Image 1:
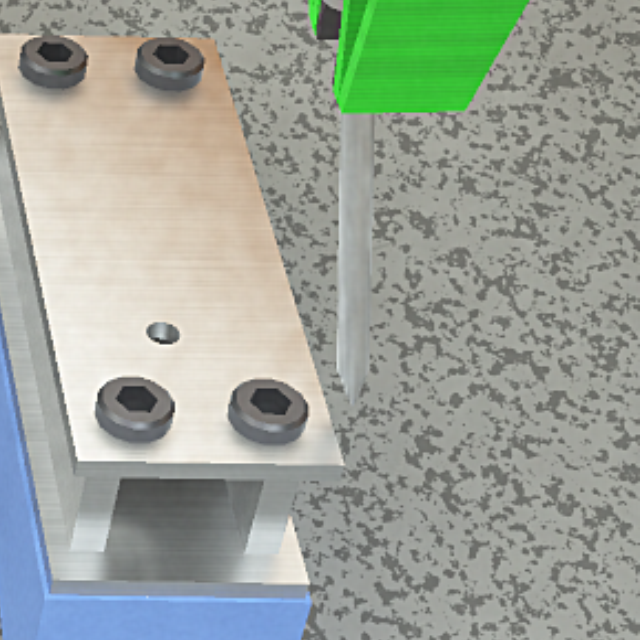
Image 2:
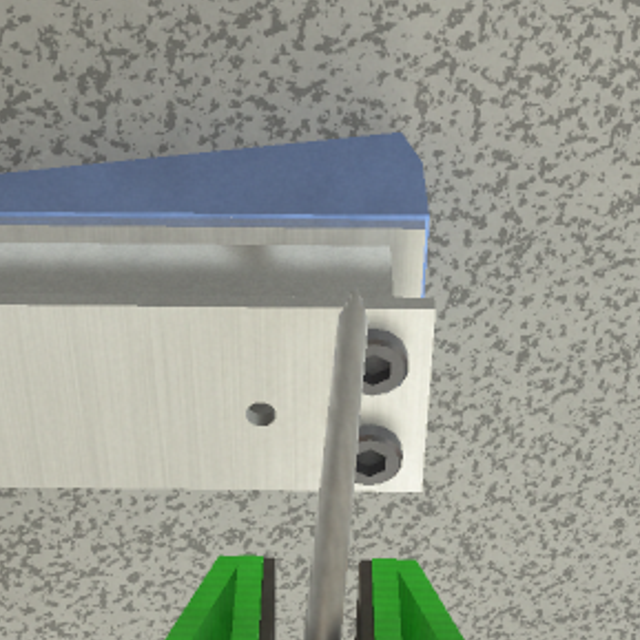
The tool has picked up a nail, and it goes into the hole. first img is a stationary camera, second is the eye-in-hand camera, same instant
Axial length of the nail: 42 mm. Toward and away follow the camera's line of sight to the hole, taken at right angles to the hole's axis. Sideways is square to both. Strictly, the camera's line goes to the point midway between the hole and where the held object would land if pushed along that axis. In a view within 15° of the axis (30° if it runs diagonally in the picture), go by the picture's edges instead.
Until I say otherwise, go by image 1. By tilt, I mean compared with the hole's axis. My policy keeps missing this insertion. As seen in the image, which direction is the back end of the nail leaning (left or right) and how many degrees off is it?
Left, 11 degrees

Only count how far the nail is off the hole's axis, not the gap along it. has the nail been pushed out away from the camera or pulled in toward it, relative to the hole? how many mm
pulled in toward the camera, 3 mm

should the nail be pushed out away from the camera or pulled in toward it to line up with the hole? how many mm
pushed out away from the camera, 3 mm

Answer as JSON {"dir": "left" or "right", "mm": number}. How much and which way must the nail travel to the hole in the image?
{"dir": "left", "mm": 17}

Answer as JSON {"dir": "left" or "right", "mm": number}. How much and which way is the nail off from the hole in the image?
{"dir": "right", "mm": 17}

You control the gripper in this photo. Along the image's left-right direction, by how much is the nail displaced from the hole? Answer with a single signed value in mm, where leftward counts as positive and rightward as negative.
-17 mm
